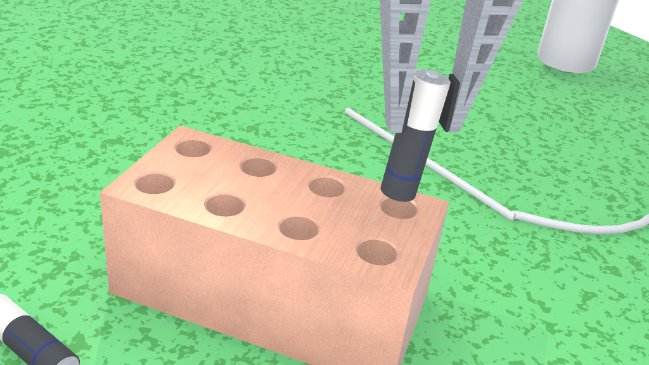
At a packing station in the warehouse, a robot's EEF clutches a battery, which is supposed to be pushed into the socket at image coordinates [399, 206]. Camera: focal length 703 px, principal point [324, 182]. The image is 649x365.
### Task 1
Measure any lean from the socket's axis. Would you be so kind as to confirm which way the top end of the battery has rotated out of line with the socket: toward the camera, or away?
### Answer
Away
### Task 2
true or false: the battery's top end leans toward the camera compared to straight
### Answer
false
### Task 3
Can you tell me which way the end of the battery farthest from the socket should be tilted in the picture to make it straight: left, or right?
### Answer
Left
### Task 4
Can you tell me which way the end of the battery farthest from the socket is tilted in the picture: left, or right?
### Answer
Right
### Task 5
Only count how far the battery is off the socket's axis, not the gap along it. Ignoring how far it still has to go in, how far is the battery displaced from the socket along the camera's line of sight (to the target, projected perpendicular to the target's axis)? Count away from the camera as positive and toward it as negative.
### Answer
-19.4 mm
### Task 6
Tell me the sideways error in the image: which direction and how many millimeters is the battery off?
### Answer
Left, 1.7 mm
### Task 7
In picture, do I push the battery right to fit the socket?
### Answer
Yes
